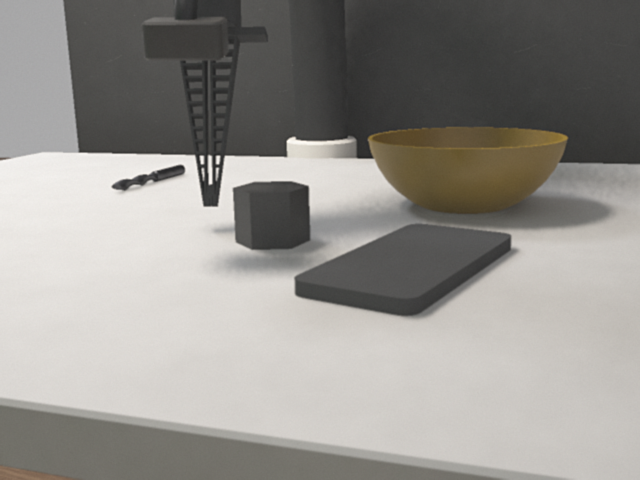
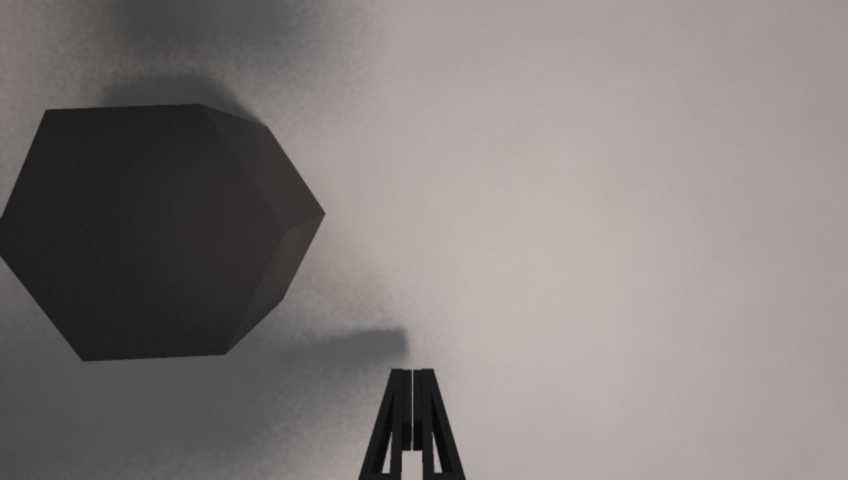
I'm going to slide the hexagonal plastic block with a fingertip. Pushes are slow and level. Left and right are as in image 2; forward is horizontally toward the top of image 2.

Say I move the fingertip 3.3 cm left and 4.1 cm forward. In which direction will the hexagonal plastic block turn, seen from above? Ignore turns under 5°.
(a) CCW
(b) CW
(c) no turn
a

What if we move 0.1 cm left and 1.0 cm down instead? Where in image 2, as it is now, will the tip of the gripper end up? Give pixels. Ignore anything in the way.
(406, 365)

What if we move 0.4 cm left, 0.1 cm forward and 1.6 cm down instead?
(396, 353)
